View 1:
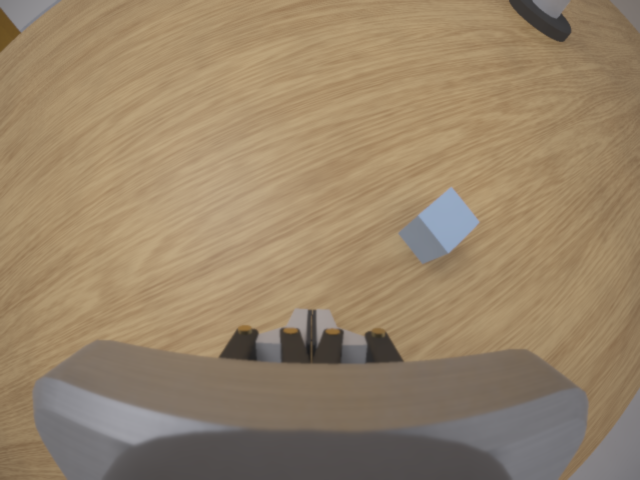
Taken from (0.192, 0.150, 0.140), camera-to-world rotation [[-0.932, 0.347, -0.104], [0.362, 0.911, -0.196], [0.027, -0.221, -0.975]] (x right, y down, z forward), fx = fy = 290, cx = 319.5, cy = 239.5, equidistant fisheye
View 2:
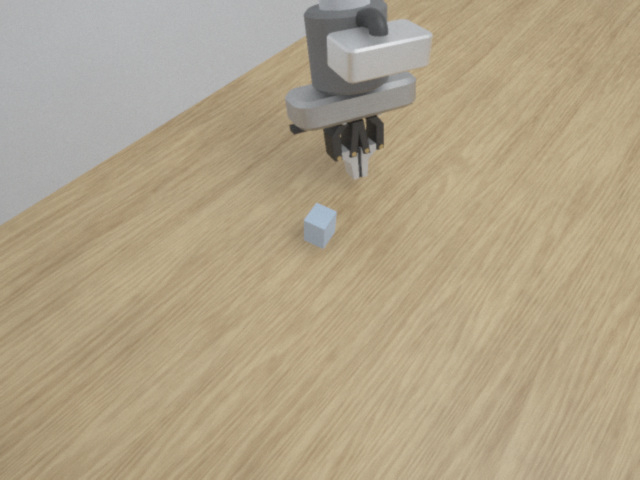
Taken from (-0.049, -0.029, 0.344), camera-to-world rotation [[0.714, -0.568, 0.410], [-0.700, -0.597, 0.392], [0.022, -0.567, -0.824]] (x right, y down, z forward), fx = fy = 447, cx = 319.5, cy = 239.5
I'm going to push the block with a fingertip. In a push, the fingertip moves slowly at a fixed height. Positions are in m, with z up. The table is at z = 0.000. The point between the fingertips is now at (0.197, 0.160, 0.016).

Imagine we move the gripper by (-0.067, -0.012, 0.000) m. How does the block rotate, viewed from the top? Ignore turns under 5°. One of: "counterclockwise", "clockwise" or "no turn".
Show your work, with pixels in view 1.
The push goes from (311, 330) to (436, 249).
In view 1, it goes mostly right.
The center of mass is at (436, 228).
The push's line passes below the center of mass.
Pushing right, below the center of mass, turns it counterclockwise.
Answer: counterclockwise

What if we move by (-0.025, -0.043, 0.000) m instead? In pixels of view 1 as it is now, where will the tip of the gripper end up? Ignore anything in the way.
(329, 219)

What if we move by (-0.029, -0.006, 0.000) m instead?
(369, 292)
